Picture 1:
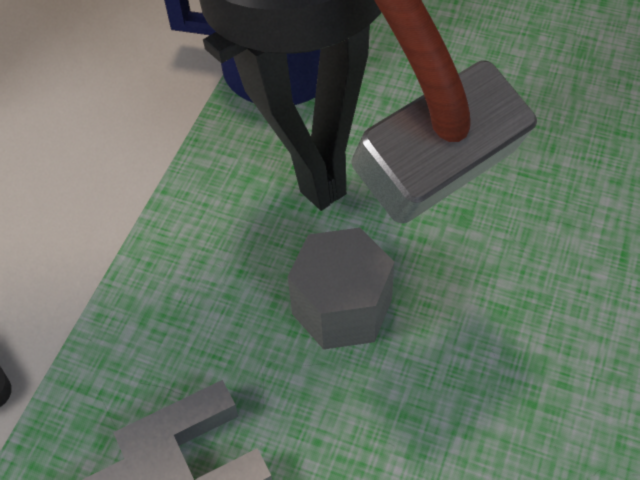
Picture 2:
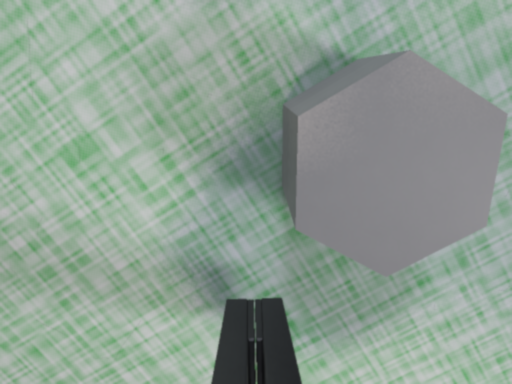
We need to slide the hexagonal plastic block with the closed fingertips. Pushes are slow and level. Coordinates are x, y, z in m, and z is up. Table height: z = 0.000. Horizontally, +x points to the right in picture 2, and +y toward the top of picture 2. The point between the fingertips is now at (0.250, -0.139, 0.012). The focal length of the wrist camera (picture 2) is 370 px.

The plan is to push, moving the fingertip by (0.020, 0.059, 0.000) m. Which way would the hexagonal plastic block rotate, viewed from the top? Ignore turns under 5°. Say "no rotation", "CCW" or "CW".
CW
